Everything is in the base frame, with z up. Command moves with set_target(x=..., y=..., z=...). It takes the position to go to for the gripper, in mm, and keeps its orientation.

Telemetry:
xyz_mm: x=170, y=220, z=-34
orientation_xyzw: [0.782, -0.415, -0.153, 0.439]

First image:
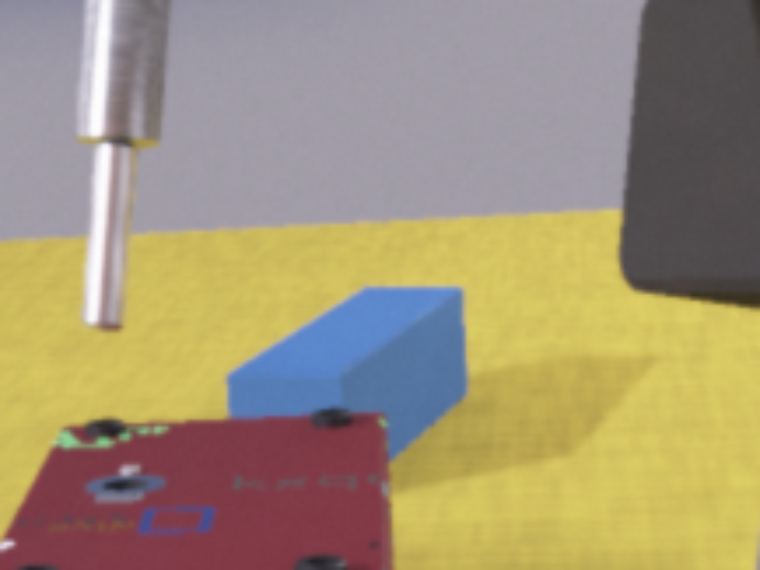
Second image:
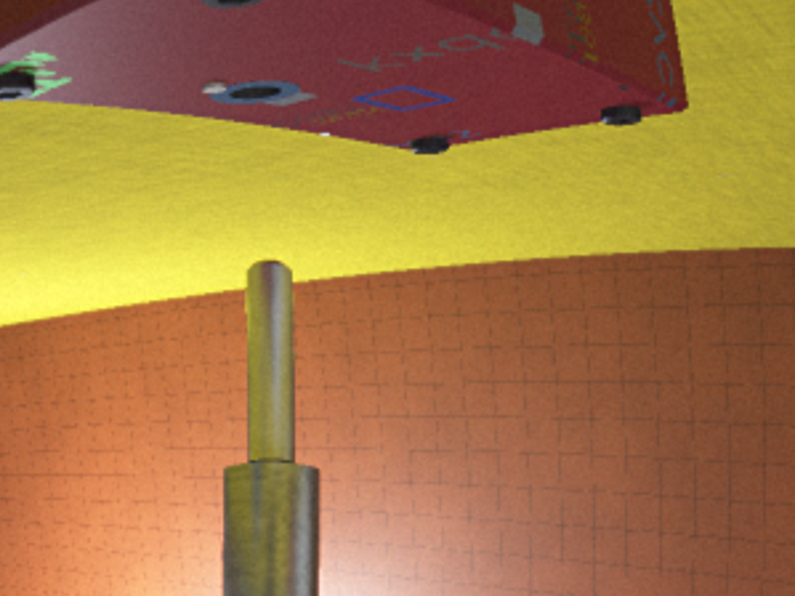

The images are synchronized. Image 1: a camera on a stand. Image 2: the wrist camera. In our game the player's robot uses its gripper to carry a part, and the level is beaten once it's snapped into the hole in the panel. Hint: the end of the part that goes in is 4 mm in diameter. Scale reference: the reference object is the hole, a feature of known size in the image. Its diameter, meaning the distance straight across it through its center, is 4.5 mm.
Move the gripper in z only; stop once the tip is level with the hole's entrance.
set_target(x=170, y=220, z=-49)
